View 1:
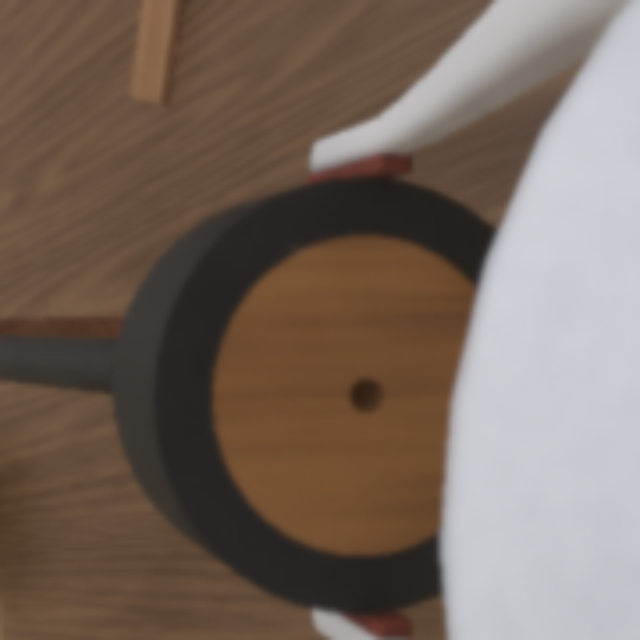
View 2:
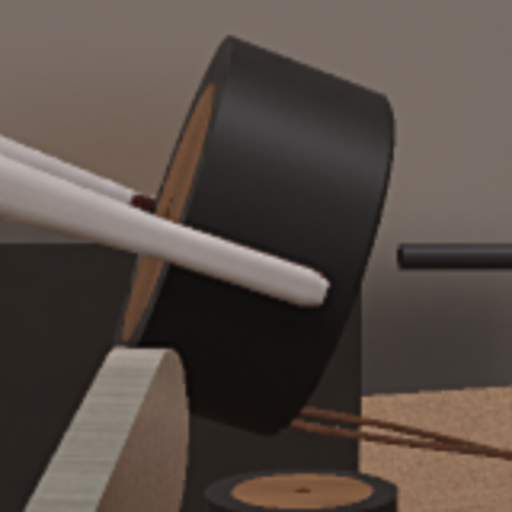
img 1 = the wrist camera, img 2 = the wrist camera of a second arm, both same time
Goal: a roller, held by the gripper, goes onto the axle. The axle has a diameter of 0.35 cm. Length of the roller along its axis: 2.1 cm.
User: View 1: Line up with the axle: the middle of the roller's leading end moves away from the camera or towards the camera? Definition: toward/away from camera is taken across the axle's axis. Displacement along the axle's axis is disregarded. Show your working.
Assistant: View 1: leading end at [293, 383], axle at [238, 376]
View 2: leading end at [326, 266], axle at [400, 257]
Let g be the gap along the axis, d the offset away from view 1's camera, and s the offset downward in view 1
s ≈ 0.3 mm
In view 1 it looks 6.8 mm out along the axis: 0.61 g + 0.79 d = 6.8
In view 2 it looks 9.6 mm out along the axis: 0.97 g + 0.04 d + 0.22 s = 9.6
Solving: g = 9.8 mm, d = 1.1 mm
Final answer: towards
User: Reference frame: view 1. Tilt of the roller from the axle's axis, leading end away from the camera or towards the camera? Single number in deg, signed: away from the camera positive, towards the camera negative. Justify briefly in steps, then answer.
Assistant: If it were straight, the roller would be seen about 40° from end-on
It's seen about 21° from end-on
Its rear end leans 40 - 21 = 19° towards the camera, so its leading end points away from the camera
Final answer: +19
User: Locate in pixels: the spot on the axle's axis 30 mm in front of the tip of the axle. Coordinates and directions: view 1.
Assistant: [407, 389]
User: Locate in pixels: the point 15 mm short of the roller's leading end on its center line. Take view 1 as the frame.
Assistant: [342, 391]
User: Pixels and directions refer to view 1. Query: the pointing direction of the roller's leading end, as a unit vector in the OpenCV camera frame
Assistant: [-0.18, -0.01, 0.98]
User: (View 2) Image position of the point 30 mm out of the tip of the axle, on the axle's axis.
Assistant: [166, 257]
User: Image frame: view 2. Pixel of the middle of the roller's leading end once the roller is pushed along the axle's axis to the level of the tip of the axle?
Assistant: [399, 265]
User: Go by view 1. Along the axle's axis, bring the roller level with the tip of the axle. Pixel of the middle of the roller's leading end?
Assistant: [245, 379]
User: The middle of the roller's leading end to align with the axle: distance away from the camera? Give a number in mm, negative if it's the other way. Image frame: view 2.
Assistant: -0.5
